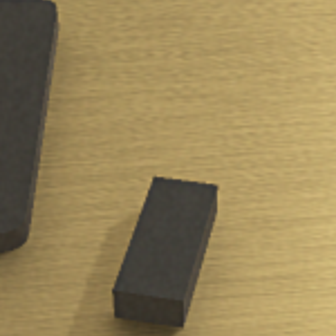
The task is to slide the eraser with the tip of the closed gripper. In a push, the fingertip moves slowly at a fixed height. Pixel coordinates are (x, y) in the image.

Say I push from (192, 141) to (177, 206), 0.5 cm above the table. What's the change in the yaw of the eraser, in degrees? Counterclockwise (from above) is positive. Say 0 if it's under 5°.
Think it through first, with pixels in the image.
In the image, it goes mostly down.
The center of mass is at (168, 248).
The push's line passes through the center of mass.
Pushing down, through the center of mass, slides it with almost no turn.
Answer: 0
